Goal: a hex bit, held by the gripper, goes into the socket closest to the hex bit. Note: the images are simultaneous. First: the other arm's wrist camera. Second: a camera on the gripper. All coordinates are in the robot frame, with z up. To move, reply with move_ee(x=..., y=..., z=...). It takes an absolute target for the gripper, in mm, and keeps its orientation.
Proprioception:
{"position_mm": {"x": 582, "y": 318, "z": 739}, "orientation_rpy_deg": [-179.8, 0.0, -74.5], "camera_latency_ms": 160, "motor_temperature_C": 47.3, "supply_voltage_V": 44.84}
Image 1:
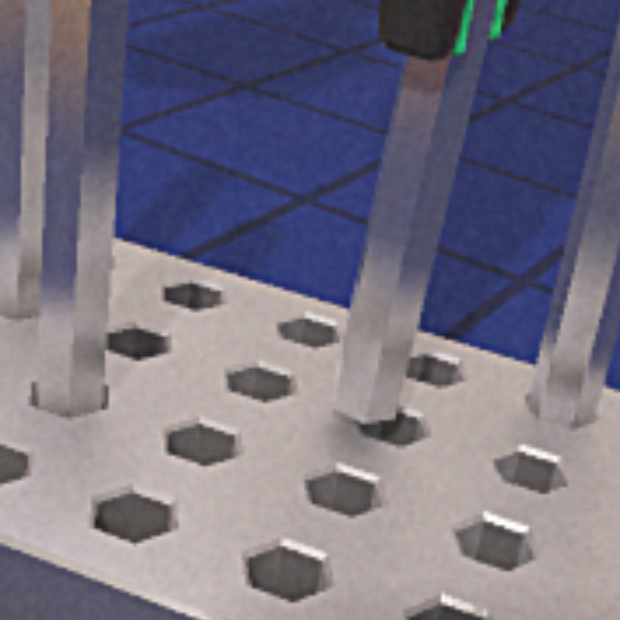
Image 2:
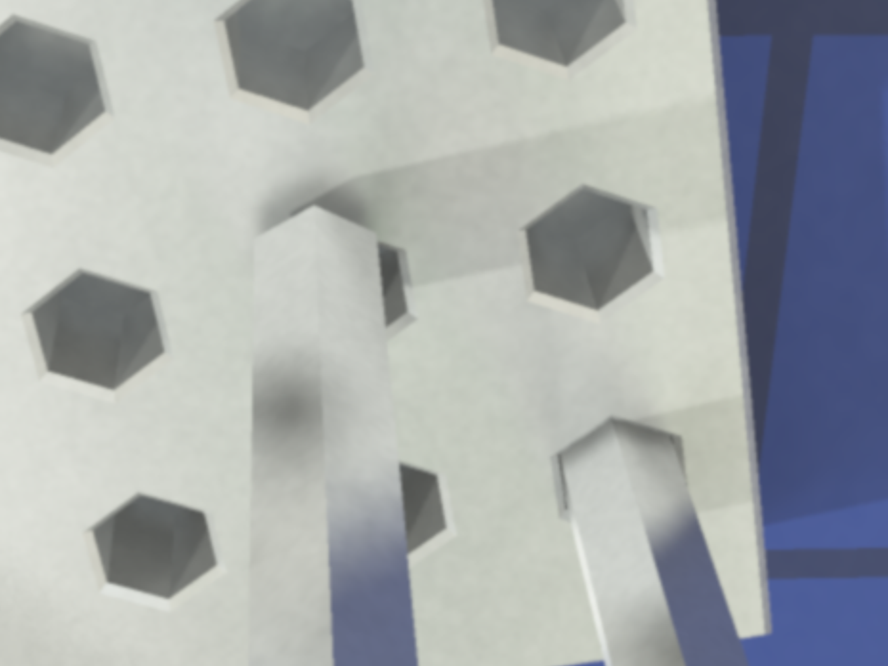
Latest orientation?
[-179.8, 0.0, -74.5]

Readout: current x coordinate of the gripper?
582

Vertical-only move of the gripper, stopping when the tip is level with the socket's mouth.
move_ee(x=582, y=318, z=737)

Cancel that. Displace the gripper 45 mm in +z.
move_ee(x=582, y=318, z=784)
